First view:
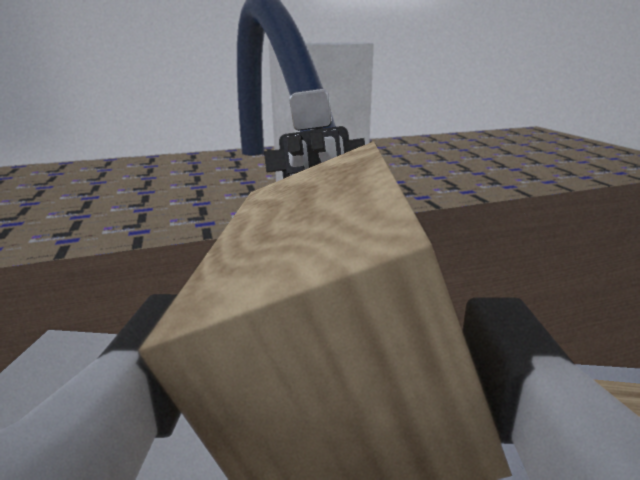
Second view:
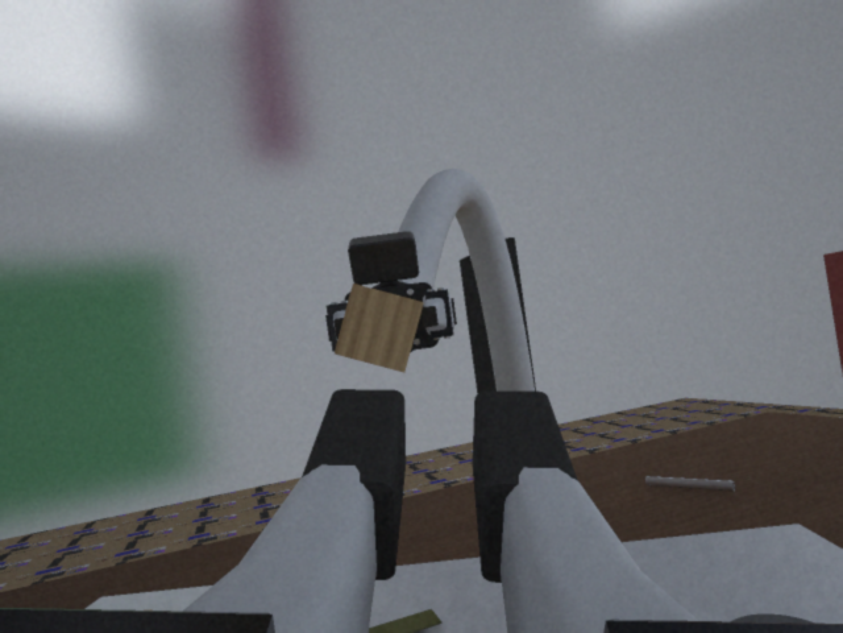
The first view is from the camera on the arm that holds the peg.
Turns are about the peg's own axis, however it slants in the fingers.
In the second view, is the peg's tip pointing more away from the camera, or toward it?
Toward

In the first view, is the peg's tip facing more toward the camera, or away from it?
Away

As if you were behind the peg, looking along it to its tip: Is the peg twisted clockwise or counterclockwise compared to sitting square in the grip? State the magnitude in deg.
Counterclockwise, 22.7 degrees
